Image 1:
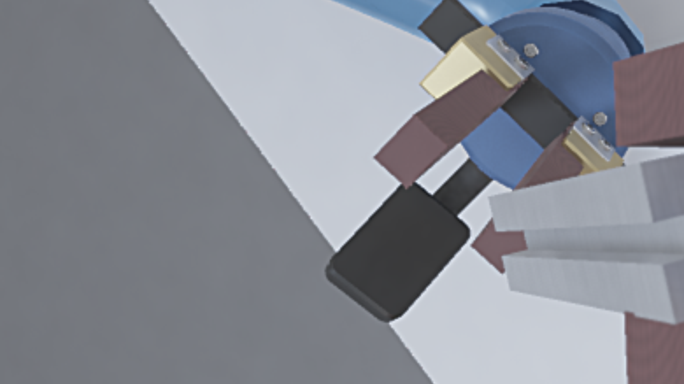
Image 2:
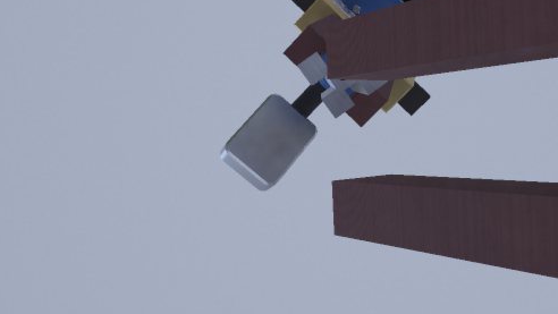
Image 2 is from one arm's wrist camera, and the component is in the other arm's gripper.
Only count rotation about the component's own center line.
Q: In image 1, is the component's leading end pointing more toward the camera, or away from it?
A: Away

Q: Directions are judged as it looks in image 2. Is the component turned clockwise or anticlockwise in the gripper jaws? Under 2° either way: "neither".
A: Clockwise
